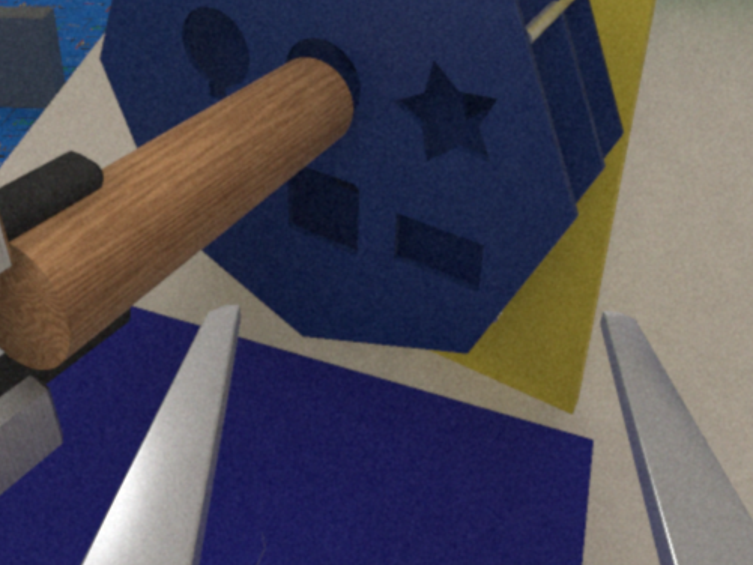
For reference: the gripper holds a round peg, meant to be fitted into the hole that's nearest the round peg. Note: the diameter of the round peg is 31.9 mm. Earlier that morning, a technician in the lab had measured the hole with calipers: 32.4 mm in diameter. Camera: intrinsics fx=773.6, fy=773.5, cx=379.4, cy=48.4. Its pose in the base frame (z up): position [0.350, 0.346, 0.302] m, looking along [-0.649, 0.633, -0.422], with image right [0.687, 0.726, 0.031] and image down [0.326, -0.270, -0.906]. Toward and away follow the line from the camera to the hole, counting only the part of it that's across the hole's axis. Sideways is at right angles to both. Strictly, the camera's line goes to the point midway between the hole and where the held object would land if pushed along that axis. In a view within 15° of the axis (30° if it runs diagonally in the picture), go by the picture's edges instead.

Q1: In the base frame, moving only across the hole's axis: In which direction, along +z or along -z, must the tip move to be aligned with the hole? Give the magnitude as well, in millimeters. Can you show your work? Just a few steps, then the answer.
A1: Move down in the image ≈ -4.1 mm, along [0.66, 0.20, -0.72]
Move farther from the camera ≈ -0.4 mm, along [-0.69, -0.21, -0.69]
z: -4.1 × -0.72 + -0.4 × -0.69 = 3.2 mm
Final answer: +z, 3.2 mm
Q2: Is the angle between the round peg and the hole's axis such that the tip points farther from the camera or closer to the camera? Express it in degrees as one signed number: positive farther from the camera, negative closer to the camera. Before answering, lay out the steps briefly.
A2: If it were straight, the round peg would be seen about 44° from end-on
It's seen about 38° from end-on
Its rear end leans 44 - 38 = 6° closer to the camera, so its tip points farther from the camera
Final answer: 6
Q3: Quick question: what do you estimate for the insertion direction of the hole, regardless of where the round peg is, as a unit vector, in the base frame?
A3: [-0.29, 0.96, 0.00]
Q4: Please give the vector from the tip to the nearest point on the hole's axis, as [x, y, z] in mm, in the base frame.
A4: [-2.4, -0.7, 3.3]
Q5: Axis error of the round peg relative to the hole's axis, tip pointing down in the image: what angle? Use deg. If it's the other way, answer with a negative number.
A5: 1
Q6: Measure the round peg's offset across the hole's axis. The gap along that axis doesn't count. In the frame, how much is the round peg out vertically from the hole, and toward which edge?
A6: 4.1 mm, toward the bottom edge
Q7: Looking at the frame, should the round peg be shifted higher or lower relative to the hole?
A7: Higher
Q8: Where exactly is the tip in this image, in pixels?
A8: [312, 101]
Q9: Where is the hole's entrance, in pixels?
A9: [322, 80]
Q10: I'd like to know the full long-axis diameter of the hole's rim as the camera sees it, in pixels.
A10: 90 px
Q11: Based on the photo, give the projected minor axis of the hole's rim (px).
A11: 66 px
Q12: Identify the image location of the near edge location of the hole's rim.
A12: [350, 59]
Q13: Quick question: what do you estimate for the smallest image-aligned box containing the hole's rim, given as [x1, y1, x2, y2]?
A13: [285, 38, 360, 120]
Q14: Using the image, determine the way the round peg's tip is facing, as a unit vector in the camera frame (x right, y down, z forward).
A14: [0.44, -0.29, 0.85]
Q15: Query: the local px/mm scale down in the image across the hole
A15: 2.8
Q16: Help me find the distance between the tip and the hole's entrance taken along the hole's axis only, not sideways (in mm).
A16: 9.9 mm
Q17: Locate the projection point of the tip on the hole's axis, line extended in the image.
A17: [306, 91]
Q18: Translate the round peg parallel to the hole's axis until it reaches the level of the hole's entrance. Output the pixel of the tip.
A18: [328, 89]
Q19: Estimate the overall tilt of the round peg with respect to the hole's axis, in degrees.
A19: 6 deg
